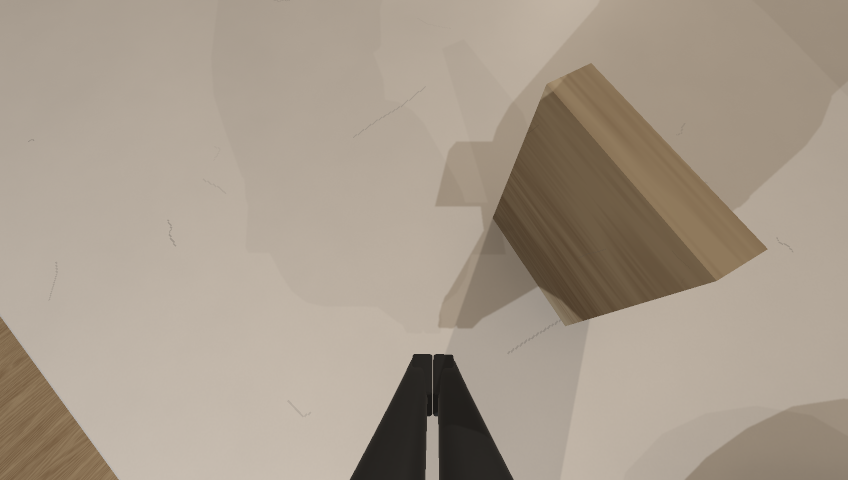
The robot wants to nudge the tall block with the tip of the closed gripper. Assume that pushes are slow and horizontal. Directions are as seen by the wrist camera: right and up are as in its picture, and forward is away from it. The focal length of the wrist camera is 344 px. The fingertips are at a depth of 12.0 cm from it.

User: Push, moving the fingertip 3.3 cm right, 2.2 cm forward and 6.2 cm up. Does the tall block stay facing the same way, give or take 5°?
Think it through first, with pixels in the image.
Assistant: The push goes from (432, 364) to (511, 193).
In the image, it goes mostly up.
The center of mass is at (574, 227). Projected to the push's height, it's at (550, 250).
The push's line passes left of the center of mass.
Pushing up, left of the center of mass, turns it clockwise.
Answer: No

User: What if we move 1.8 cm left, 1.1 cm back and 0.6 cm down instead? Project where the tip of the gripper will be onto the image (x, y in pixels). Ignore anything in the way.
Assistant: (376, 395)
